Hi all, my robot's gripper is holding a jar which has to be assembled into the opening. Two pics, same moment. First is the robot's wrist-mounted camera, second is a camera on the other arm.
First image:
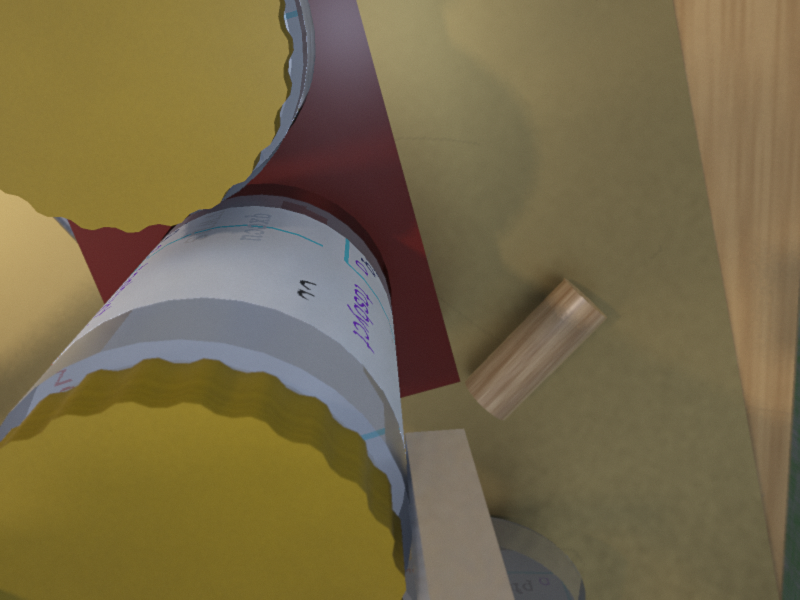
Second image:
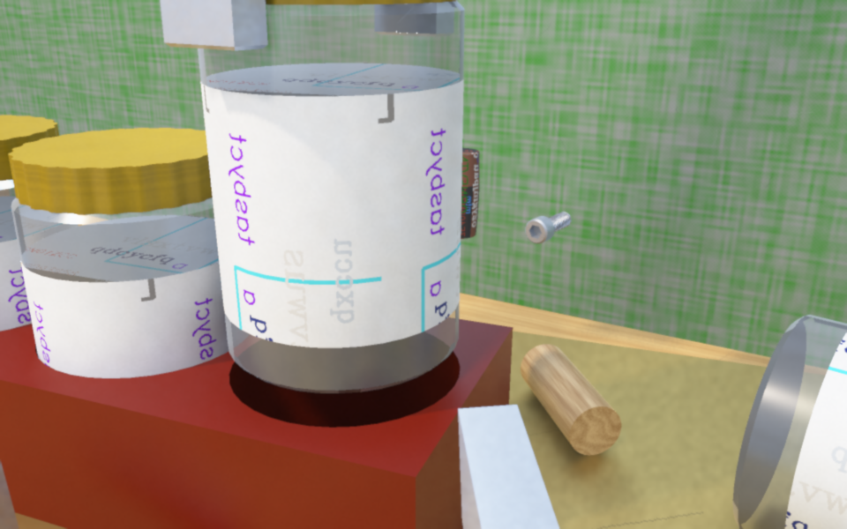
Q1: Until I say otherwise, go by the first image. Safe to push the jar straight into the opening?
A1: Yes. It's lined up and straight, so guide it straight in.
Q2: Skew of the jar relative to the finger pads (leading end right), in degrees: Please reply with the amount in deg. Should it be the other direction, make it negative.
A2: 1
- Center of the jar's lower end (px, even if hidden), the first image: x=267, y=314
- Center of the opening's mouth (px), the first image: x=270, y=303
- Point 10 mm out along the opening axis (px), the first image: x=266, y=317
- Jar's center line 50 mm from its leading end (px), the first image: x=236, y=412
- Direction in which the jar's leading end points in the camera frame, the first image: [-0.03, -0.34, 0.94]
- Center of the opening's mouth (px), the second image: x=346, y=365
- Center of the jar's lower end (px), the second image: x=345, y=338
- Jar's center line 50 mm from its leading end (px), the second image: x=338, y=161
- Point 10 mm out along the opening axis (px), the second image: x=345, y=333
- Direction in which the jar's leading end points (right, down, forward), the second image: [0.00, 0.93, 0.36]
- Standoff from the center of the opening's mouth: 8.4 mm
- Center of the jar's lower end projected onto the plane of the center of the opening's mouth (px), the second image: x=346, y=365
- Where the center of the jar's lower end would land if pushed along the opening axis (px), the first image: x=270, y=303
